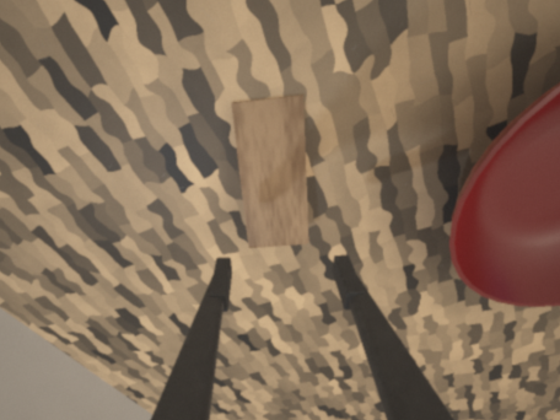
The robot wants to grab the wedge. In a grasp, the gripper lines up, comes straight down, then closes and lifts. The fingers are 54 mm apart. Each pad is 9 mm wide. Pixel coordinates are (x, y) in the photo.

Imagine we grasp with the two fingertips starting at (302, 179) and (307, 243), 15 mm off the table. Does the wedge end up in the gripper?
No.
